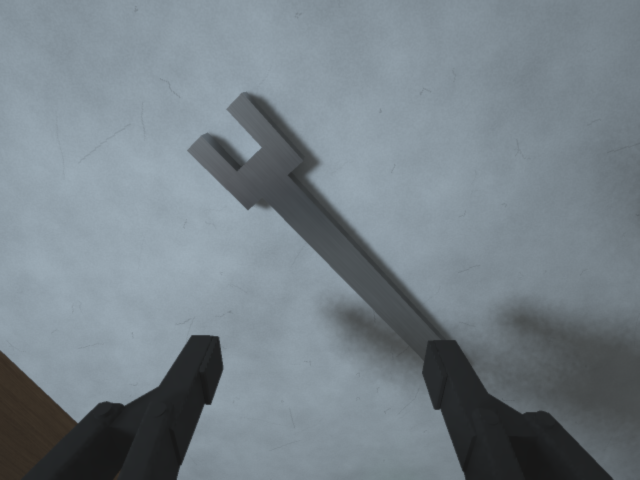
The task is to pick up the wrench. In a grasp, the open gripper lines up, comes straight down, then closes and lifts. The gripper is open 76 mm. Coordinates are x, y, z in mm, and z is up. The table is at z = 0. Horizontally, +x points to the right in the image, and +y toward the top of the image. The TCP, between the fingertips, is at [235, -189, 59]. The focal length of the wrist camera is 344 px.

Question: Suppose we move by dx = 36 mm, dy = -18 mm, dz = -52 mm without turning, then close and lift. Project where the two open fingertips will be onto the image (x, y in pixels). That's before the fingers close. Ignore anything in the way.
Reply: [319, 307] and [461, 310]

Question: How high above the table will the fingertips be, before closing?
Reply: 7 mm

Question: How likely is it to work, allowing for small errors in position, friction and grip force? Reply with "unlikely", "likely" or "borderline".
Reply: borderline
